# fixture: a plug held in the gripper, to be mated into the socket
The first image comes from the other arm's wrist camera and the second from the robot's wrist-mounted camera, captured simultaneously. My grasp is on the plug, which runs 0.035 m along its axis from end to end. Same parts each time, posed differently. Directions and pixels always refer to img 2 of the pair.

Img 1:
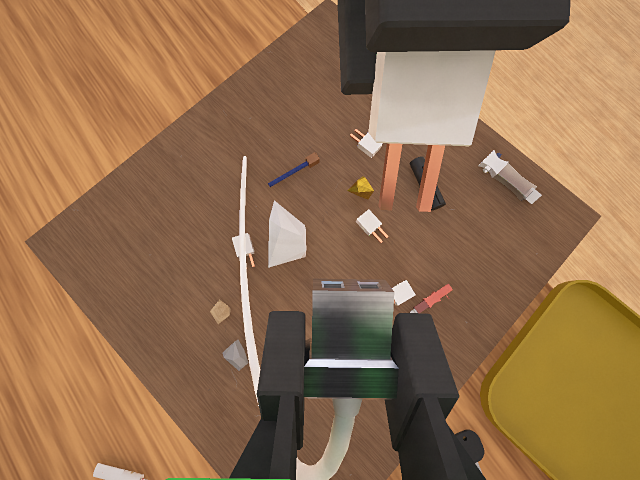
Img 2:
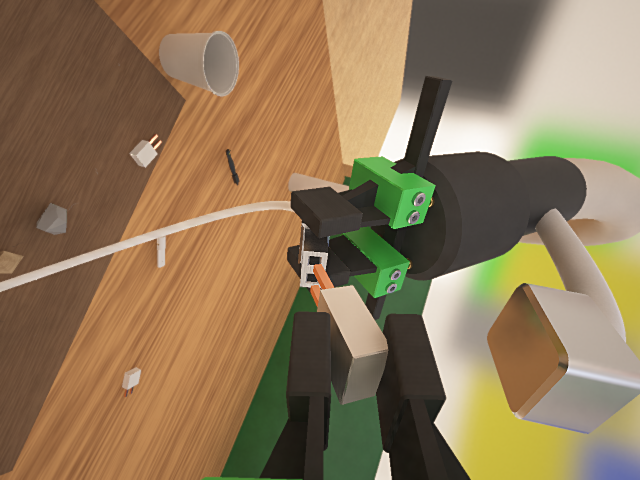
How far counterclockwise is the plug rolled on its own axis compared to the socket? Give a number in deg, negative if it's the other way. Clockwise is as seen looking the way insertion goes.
0
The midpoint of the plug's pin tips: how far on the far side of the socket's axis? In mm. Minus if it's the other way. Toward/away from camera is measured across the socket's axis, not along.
-10.5
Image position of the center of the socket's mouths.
[313, 270]
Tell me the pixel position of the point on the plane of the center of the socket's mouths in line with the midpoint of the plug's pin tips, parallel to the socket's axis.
[315, 246]
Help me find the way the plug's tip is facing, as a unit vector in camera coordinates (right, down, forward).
[-0.32, -0.54, 0.78]

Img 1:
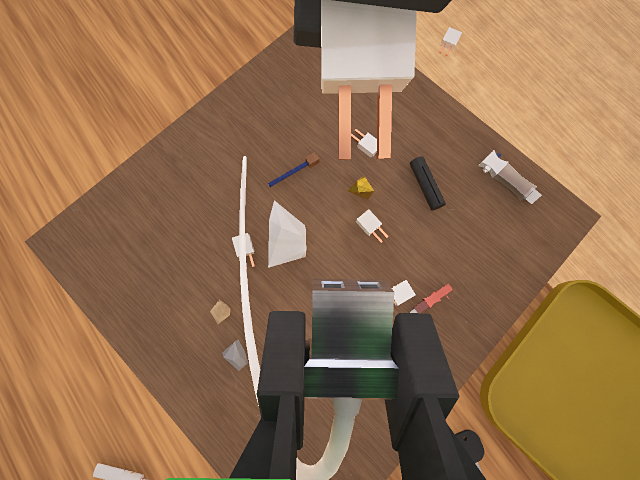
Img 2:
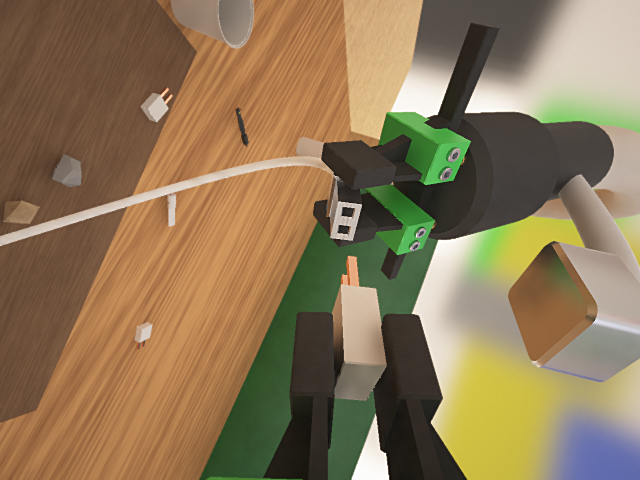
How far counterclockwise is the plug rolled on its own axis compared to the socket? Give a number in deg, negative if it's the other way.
-1
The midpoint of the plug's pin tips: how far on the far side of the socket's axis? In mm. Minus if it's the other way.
-1.9
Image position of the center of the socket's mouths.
[345, 221]
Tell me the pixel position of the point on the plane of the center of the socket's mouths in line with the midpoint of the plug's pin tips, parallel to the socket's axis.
[344, 217]
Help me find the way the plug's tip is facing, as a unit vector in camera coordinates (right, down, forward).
[0.02, -0.66, 0.75]

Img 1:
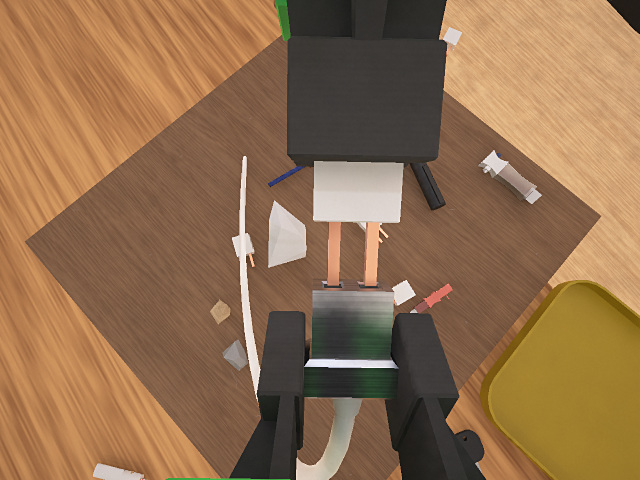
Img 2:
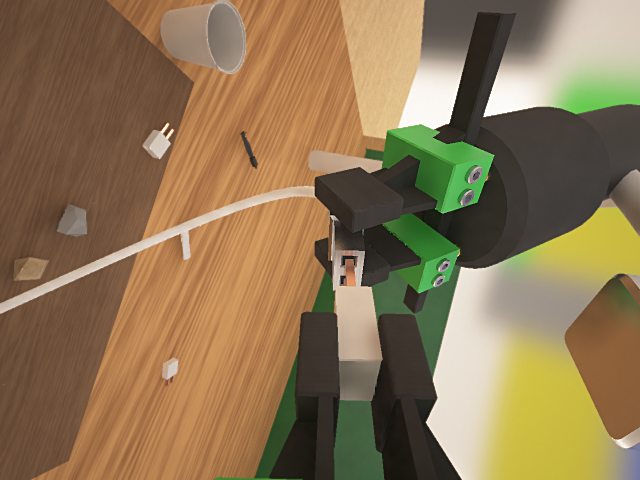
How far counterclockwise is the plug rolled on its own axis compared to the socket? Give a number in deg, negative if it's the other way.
0
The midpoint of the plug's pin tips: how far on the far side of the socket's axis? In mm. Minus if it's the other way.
0.0
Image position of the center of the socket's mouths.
[348, 271]
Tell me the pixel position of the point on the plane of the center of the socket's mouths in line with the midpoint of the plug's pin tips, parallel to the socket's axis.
[348, 271]
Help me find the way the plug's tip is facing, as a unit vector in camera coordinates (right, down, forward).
[0.02, -0.61, 0.79]

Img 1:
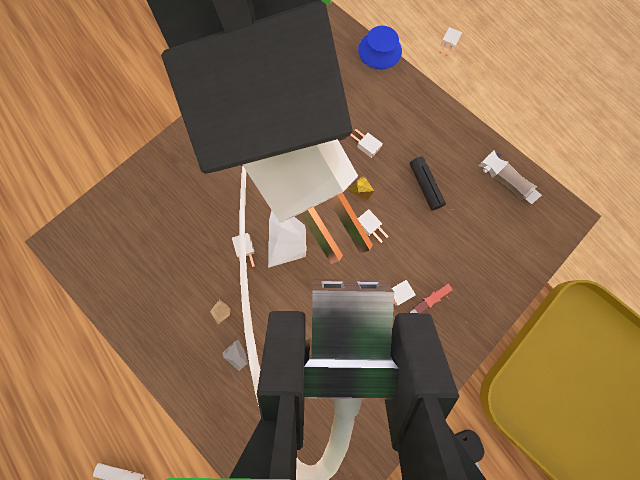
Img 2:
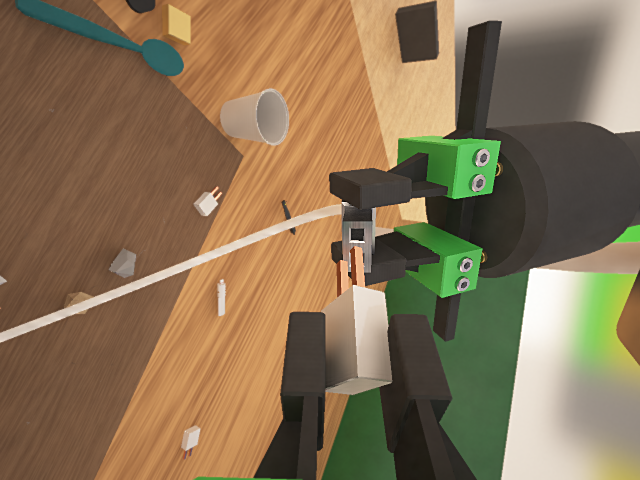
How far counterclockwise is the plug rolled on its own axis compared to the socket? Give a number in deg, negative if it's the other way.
-31
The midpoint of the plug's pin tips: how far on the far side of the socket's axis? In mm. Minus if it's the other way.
+0.2
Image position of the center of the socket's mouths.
[357, 247]
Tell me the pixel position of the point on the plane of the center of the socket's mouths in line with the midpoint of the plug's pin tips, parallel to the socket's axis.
[349, 247]
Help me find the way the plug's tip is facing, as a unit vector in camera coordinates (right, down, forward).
[0.02, -0.82, 0.58]

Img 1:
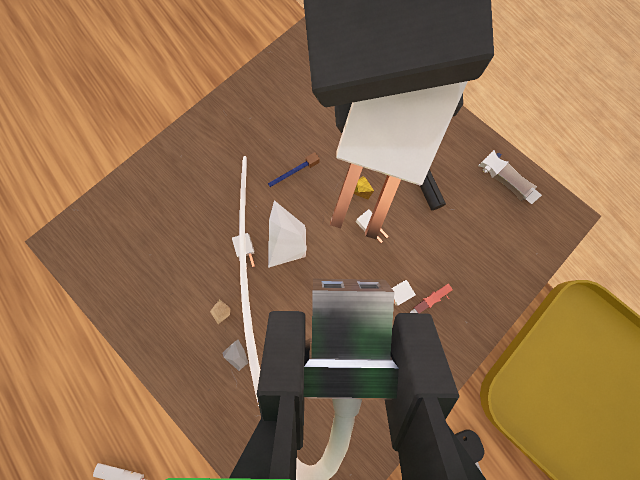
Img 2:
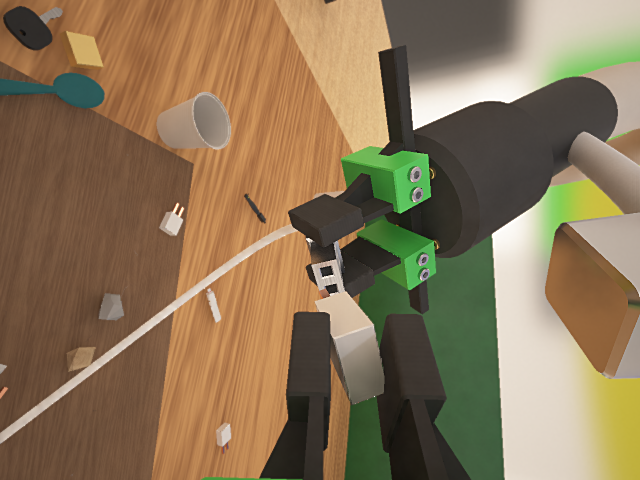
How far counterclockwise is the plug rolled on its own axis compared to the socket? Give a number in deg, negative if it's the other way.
-1
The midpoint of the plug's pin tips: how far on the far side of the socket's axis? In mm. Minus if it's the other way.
+0.1
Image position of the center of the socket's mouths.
[329, 281]
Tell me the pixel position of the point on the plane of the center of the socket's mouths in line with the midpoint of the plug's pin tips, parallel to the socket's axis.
[323, 282]
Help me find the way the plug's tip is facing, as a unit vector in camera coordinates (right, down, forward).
[-0.19, -0.19, 0.96]

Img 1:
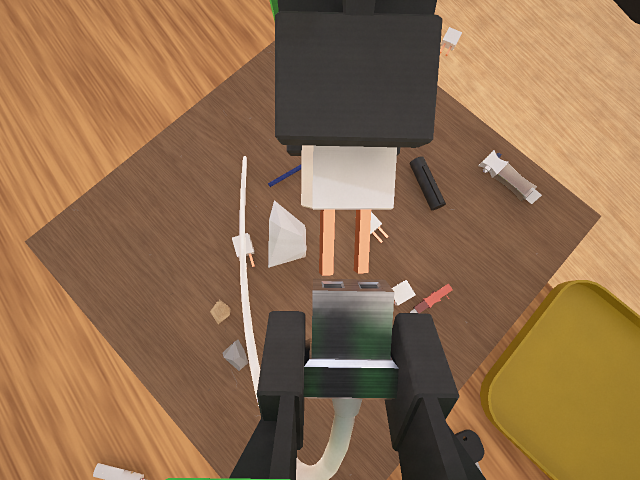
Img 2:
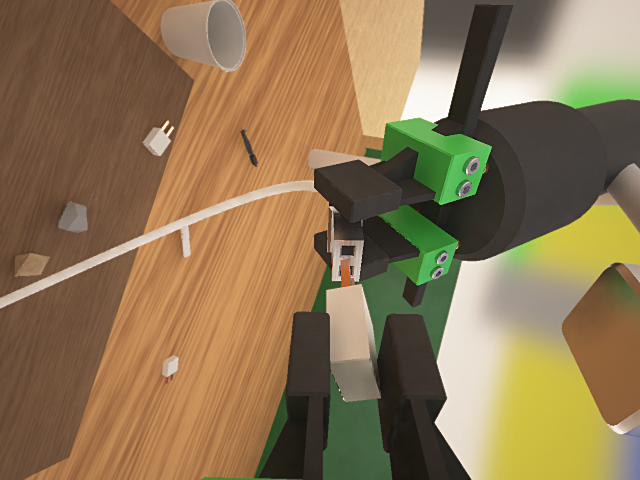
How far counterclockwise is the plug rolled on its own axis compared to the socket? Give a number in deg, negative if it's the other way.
+16
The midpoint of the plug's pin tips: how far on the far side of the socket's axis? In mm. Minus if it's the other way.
+1.8
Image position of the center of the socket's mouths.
[347, 261]
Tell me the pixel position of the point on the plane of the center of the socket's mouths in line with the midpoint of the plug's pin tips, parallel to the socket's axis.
[347, 266]
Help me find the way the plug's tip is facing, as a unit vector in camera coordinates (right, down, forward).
[0.02, -0.61, 0.79]
